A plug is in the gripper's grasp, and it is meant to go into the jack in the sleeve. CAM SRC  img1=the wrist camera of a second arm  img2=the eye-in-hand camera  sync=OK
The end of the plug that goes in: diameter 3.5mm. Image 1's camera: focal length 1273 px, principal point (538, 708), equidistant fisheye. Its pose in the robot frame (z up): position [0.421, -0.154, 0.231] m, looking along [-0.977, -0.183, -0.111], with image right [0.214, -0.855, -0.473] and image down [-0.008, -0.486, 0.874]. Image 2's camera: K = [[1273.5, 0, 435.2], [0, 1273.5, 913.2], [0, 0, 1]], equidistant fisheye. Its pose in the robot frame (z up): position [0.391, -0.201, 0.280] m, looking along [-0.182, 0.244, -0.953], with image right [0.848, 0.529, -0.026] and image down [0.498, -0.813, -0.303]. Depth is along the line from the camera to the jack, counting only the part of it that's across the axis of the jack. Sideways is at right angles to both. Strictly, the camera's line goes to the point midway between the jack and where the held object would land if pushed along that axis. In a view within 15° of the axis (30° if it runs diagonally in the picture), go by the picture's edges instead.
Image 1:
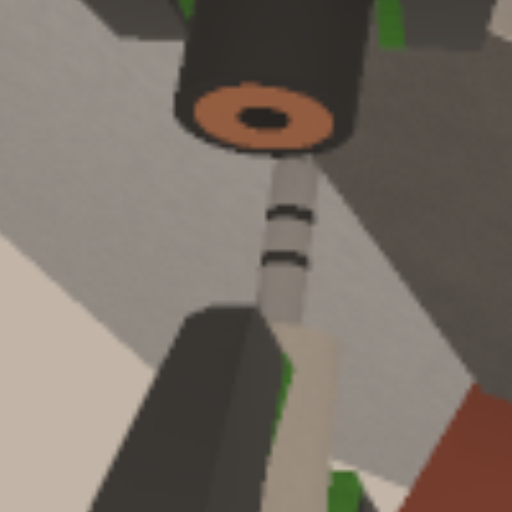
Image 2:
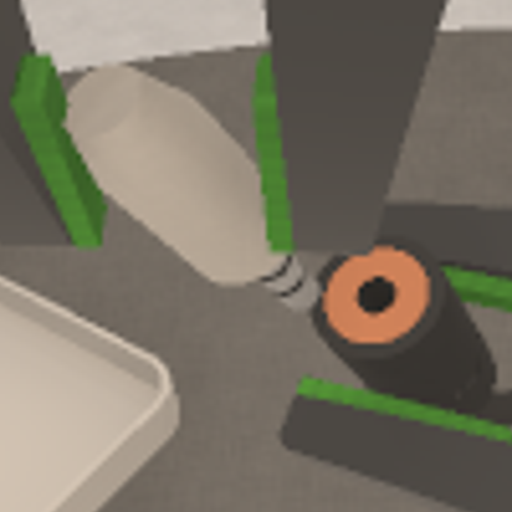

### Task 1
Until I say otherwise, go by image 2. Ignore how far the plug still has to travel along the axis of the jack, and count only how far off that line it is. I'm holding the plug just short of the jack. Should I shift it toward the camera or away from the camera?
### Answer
I should shift it toward the camera.
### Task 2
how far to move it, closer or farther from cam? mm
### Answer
closer, 4.6 mm
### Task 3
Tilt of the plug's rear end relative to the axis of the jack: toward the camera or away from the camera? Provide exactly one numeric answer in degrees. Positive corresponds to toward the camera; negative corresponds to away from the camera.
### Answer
-1
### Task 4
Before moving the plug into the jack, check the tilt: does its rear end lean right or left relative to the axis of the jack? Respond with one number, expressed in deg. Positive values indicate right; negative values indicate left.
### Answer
-1
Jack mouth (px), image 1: (263, 118)
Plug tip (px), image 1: (297, 162)
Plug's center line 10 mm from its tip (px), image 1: (281, 288)
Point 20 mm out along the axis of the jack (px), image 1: (224, 391)
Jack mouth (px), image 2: (376, 295)
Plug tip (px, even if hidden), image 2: (304, 295)
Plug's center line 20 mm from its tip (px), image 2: (211, 204)
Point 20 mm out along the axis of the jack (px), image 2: (301, 198)
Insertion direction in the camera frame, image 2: [0.24, -0.06, 0.97]
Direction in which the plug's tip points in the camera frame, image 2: [0.28, -0.06, 0.96]
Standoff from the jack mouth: 0.2 mm
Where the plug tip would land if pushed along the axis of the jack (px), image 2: (305, 296)
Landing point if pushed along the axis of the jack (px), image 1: (297, 160)
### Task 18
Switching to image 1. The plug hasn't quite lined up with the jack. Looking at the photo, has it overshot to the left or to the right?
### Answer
It has overshot to the right.
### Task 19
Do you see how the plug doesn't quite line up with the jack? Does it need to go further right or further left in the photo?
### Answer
It needs to go further left.
